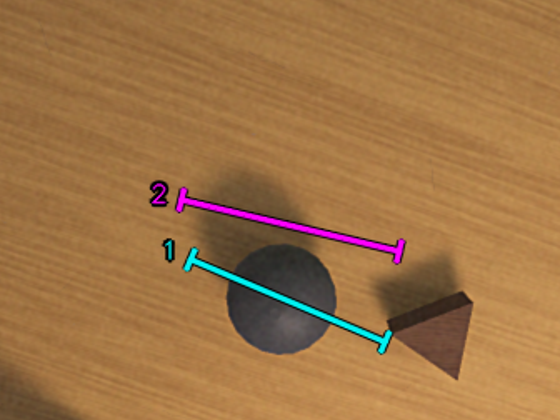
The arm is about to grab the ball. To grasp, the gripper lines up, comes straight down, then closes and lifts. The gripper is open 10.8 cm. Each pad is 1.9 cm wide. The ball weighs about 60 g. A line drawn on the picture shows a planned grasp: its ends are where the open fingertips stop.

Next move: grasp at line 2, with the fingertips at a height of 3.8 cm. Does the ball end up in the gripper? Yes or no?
No
